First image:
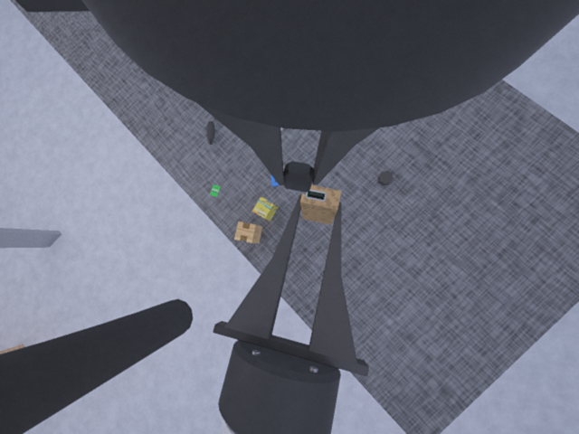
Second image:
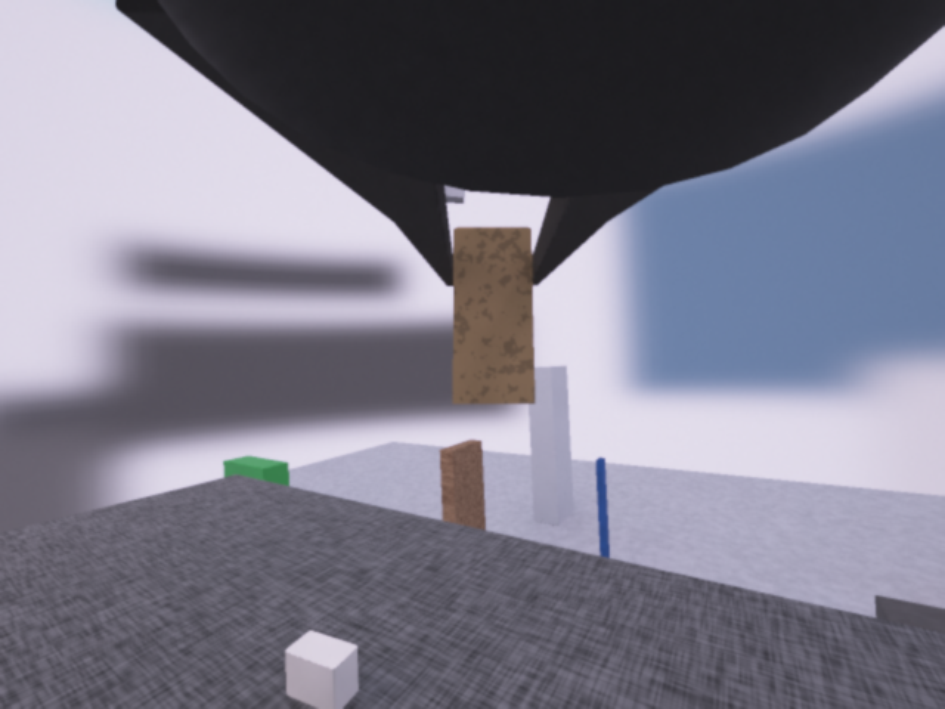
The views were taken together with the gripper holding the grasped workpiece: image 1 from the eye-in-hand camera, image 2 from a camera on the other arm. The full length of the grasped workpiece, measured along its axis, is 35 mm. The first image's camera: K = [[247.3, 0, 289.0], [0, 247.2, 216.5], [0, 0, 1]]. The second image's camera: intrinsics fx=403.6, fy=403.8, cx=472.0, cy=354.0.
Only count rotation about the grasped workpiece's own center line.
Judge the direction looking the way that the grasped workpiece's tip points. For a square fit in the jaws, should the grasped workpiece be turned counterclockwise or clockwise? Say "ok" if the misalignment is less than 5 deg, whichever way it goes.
Counterclockwise
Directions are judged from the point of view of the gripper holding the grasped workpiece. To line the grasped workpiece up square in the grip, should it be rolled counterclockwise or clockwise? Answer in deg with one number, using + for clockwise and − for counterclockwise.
-12
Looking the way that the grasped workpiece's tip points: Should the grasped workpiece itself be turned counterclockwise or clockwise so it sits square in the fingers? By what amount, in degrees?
Counterclockwise, 12 deg
